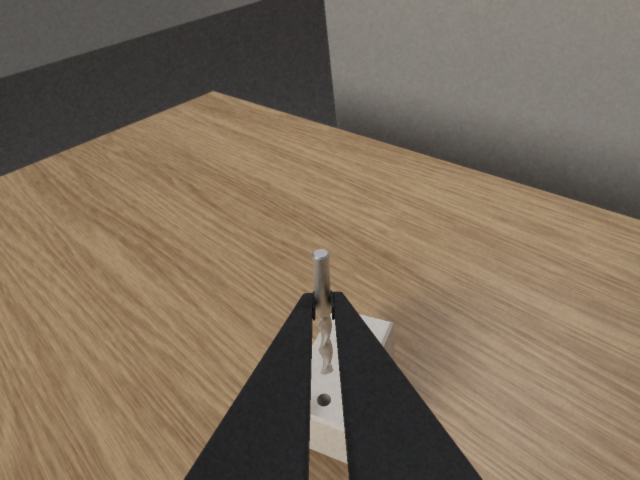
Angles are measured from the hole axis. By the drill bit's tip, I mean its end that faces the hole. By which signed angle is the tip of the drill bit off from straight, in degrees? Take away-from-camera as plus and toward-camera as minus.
-2°

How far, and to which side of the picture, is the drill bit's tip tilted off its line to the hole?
5° to the left

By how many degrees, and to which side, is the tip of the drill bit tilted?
5° to the left

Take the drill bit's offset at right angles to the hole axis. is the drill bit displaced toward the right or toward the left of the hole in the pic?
toward the right

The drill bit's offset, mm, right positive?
3.5 mm

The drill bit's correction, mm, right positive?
-3.5 mm

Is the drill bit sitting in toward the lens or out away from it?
out

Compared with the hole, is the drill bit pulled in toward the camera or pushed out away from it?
Pushed out

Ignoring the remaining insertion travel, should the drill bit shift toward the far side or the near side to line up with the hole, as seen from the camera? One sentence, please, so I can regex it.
It should shift toward the near side.
